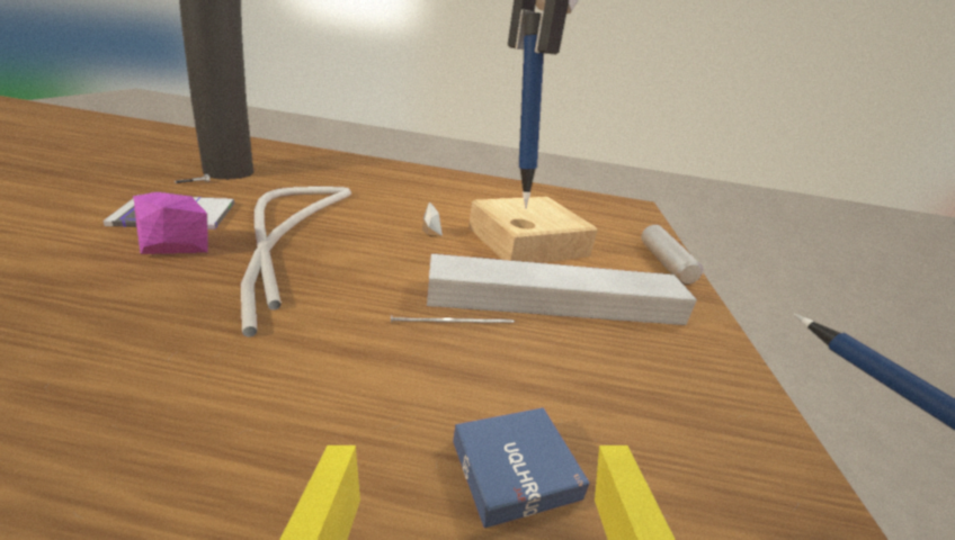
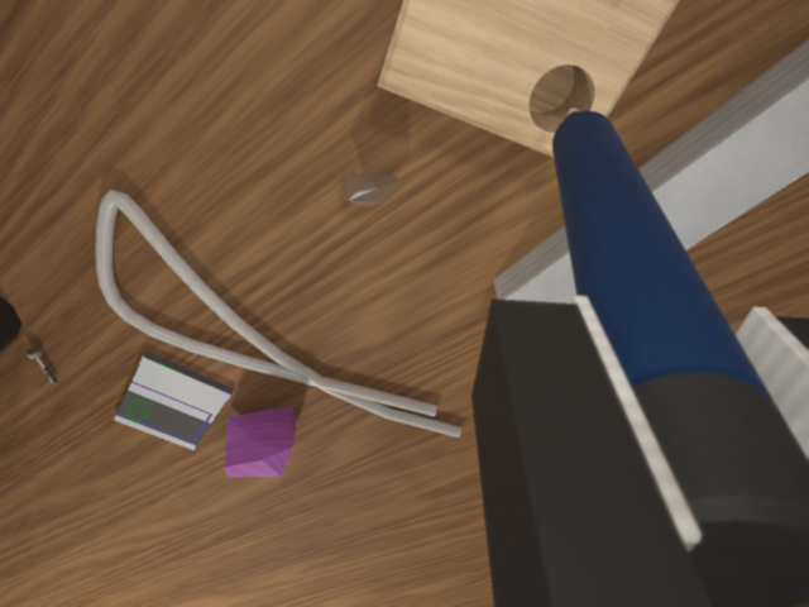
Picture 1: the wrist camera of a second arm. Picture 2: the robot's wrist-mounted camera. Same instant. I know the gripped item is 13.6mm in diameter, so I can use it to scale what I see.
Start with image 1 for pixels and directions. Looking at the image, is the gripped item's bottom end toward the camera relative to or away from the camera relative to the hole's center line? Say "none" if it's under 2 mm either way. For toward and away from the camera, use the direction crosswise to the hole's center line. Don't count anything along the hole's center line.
none

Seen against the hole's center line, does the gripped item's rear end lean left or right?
Left

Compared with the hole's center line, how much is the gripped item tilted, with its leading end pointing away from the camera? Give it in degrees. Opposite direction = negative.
-6

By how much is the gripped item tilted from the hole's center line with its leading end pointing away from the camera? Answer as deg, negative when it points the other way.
-6
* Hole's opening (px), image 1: (522, 223)
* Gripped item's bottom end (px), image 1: (525, 208)
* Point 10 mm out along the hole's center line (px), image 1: (525, 211)
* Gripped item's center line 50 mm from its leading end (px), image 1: (529, 138)
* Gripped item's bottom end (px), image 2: (571, 110)
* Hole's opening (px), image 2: (561, 100)
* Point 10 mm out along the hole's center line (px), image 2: (569, 108)
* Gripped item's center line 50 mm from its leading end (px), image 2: (593, 171)
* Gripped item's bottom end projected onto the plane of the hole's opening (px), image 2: (561, 100)
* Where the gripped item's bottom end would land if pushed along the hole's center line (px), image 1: (522, 223)
